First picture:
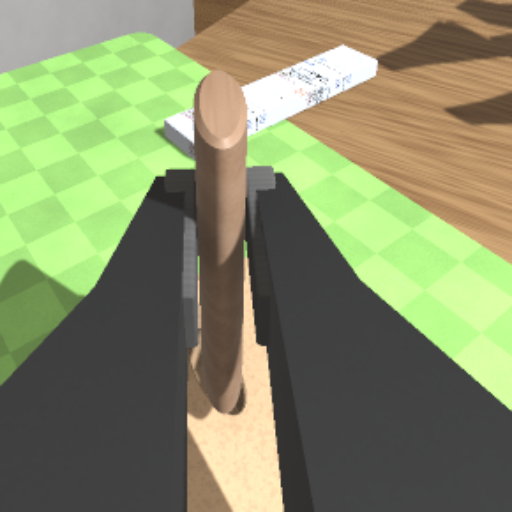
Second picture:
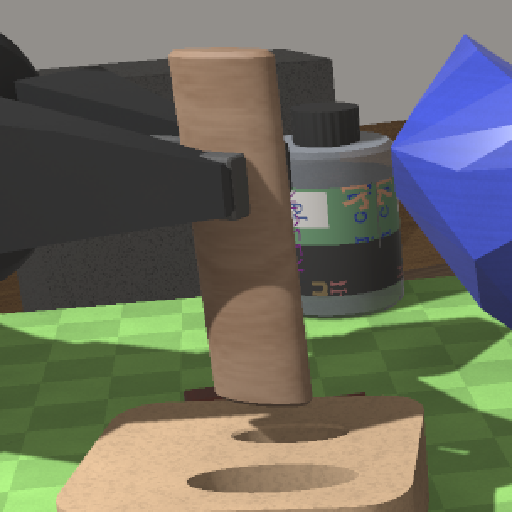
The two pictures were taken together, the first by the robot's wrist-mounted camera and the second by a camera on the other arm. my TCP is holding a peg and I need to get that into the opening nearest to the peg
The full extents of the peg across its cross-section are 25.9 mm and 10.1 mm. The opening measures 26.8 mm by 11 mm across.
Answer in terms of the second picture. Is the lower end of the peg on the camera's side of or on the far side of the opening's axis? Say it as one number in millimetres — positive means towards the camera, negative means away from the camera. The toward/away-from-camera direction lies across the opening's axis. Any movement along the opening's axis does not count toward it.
-1
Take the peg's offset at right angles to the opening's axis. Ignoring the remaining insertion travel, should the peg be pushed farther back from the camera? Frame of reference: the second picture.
No.
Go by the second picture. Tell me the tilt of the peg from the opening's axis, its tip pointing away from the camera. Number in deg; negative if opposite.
-0.3
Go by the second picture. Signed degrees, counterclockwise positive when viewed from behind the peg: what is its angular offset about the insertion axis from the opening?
-22.9
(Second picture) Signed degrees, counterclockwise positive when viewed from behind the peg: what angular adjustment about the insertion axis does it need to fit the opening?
+22.9
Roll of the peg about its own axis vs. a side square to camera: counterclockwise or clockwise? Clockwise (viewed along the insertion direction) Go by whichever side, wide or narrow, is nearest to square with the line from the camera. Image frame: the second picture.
Clockwise
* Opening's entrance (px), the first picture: [215, 367]
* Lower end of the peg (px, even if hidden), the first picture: [221, 365]
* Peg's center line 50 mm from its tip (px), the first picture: [220, 219]
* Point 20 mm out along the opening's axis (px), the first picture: [213, 317]
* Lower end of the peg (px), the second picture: [263, 399]
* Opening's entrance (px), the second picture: [290, 433]
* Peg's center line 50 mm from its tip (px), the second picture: [237, 188]
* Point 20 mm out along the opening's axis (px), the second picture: [282, 353]
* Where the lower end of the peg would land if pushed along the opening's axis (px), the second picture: [267, 433]
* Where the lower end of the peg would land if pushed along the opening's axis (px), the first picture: [222, 385]
